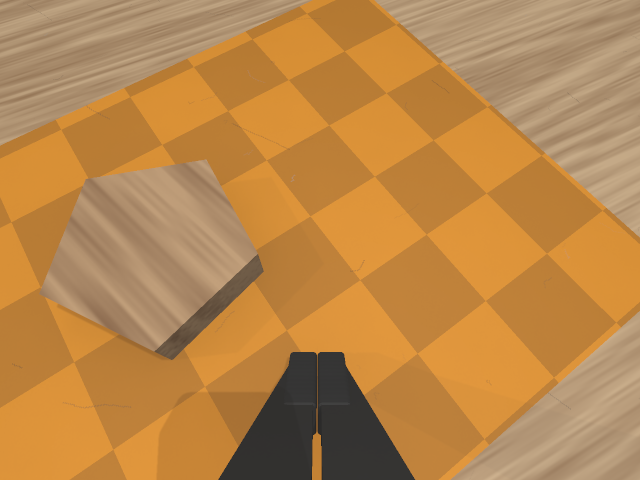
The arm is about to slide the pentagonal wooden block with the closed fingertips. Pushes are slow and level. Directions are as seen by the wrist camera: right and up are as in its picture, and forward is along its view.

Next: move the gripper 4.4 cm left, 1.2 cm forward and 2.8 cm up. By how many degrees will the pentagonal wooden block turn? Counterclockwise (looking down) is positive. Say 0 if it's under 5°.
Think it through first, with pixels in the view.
The push goes from (317, 364) to (205, 283).
In the view, it goes mostly left.
The center of mass is at (158, 251).
The push's line passes through the center of mass.
Pushing left, through the center of mass, slides it with almost no turn.
Answer: 0

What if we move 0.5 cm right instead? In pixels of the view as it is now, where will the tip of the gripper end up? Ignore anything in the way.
(330, 364)
